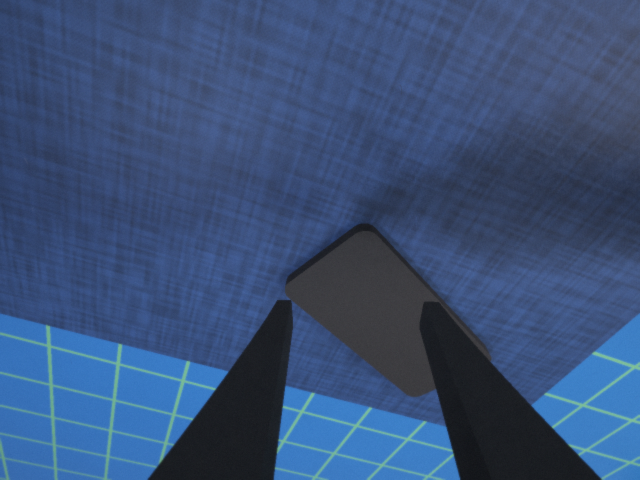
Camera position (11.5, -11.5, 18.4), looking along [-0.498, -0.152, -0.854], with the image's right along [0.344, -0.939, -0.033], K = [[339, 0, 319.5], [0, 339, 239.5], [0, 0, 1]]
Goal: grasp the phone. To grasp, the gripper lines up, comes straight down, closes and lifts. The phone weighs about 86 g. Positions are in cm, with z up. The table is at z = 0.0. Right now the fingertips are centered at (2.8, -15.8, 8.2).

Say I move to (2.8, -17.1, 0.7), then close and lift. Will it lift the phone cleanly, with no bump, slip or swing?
No.

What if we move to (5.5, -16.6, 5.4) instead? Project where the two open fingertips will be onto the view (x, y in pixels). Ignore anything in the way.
(333, 231) and (452, 232)
